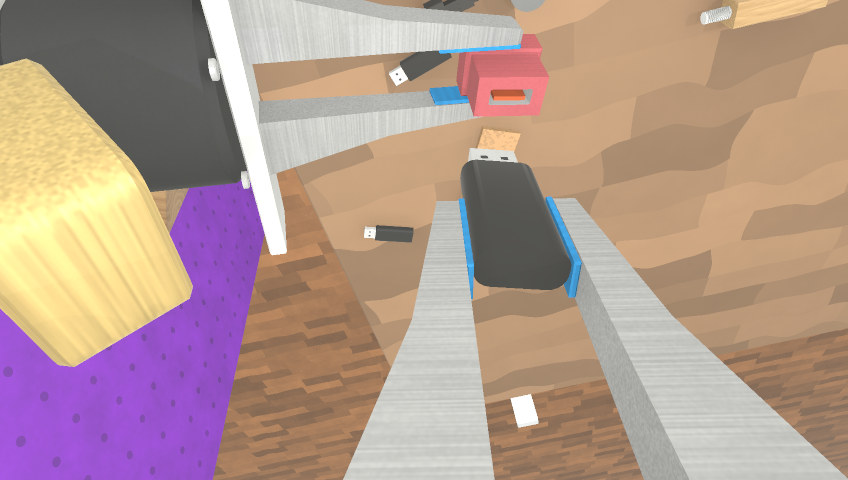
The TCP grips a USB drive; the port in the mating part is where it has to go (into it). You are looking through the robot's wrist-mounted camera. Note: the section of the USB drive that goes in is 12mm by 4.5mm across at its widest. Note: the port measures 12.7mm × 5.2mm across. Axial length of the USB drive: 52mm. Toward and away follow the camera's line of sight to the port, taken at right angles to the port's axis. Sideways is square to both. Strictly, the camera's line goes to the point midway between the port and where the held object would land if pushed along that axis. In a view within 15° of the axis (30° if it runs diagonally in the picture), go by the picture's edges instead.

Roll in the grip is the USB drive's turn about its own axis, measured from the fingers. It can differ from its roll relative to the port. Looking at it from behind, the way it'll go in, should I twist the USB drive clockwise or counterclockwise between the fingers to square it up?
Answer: counterclockwise
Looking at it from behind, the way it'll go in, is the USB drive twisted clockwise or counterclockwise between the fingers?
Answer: clockwise
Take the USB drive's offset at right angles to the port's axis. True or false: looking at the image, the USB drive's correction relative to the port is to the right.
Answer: True
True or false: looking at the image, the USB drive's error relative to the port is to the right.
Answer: False
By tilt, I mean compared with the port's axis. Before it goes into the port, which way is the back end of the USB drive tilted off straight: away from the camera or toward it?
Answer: The back end is tilted 17° toward the camera.
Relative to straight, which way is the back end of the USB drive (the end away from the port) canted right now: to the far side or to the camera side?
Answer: Camera side
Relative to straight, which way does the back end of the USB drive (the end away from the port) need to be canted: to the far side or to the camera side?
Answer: Far side
